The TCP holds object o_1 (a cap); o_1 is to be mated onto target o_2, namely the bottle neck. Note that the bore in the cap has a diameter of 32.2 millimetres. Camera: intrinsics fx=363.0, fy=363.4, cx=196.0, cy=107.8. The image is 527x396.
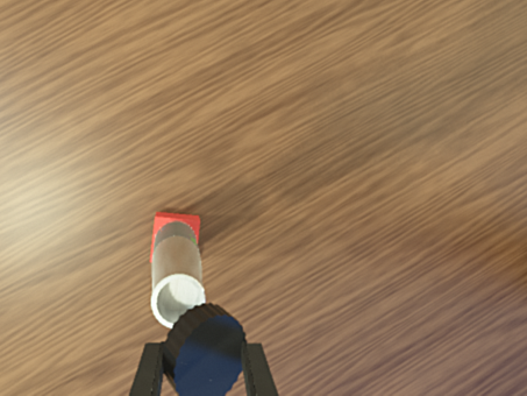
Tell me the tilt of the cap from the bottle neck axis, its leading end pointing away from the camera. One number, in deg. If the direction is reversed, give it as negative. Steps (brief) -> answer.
Leading end at [198, 345]
10 mm back along its center line: [210, 358]
If it were straight, that would be at [200, 360]
The difference has a component of 1.1 px farther from the camera
At about 2.41 px/mm, that's 1.1 / 2.41 = 0.5 mm
Its back end leans asin(0.5 / 10) = 3° that way, so its leading end points closer to the camera
So: -3
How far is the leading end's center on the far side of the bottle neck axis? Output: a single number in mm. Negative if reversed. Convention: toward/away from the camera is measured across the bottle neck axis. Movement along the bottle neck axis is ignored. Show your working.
Leading end at [198, 345], bottle neck at [178, 301]
Gap along the axis ≈ 41.8 mm
Pushed straight on, it lands at [192, 297]
Its miss has a component of 3.0 px closer to the camera
Scale that way ≈ 1.8 px/mm
Offset = 3.0 / 1.8 = 1.7 mm
So: -1.7
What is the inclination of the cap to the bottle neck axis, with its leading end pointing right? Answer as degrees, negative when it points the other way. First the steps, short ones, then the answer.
Leading end at [198, 345]
10 mm back along its center line: [210, 358]
If it were straight, that would be at [200, 360]
The difference has a component of 10.5 px right
At about 2.4 px/mm, that's 10.5 / 2.4 = 4.4 mm
Its back end leans asin(4.4 / 10) = 26° that way, so its leading end points left
So: -26
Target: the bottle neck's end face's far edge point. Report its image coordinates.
[180, 327]
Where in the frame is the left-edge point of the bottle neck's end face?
[152, 305]
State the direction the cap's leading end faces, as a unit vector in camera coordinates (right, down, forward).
[-0.51, 0.00, 0.86]
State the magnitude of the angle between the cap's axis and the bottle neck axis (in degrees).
26 degrees
